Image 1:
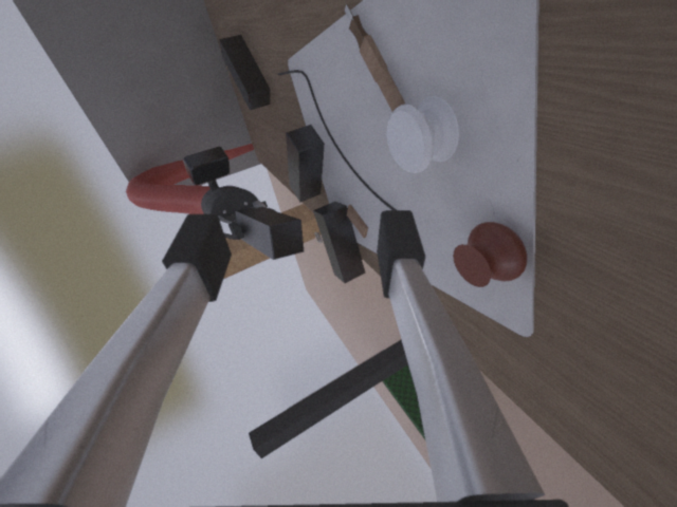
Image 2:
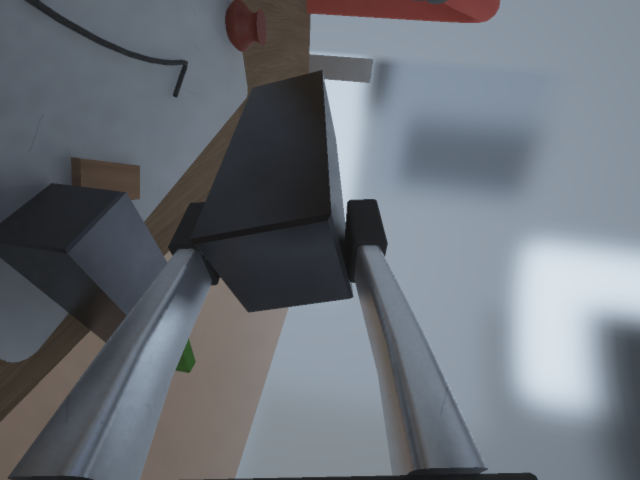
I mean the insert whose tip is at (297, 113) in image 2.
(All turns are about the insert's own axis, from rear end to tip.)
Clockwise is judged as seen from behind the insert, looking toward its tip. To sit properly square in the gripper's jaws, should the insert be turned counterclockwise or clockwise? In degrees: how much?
12 degrees clockwise
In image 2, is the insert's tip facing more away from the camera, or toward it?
away
